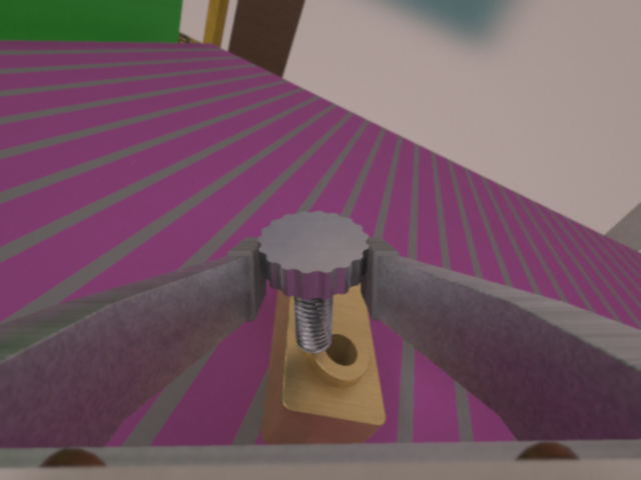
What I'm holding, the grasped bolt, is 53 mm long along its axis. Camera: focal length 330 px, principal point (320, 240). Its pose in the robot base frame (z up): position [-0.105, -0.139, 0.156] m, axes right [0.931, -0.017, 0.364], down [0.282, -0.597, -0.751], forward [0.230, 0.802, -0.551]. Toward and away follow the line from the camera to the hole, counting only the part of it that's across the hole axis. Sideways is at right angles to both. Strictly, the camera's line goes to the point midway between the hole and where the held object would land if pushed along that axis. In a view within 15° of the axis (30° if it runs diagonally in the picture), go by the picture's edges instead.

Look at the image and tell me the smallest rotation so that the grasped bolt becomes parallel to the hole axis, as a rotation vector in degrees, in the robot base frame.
[3, 21, 0]

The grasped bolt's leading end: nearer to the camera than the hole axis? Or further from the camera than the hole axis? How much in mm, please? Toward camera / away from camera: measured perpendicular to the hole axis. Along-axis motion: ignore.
Nearer, 8.4 mm

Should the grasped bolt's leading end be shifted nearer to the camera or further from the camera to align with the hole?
Further

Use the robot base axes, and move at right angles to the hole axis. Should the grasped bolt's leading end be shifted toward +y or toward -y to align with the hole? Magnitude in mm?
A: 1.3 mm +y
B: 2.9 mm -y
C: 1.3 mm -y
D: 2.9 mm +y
A

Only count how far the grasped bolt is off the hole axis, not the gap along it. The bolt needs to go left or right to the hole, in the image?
Right

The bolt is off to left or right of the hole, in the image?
Left

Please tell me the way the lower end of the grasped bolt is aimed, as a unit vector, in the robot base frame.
[0.35, -0.05, -0.93]

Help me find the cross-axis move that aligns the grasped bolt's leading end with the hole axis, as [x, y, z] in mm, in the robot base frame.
[14.9, 1.3, 0.0]

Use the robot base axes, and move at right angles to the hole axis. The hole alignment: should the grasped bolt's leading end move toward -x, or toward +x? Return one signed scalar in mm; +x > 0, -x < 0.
14.9

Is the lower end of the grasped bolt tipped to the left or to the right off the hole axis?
Right

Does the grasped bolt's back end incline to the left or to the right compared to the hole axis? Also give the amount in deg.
Left, 19.4 degrees
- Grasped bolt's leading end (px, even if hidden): (313, 339)
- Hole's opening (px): (341, 349)
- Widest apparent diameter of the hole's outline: 37 px
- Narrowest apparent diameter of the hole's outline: 27 px
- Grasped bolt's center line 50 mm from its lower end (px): (313, 245)
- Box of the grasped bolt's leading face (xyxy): [297, 326, 330, 353]
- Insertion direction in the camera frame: [-0.36, 0.75, 0.55]
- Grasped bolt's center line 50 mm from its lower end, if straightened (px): (363, 256)
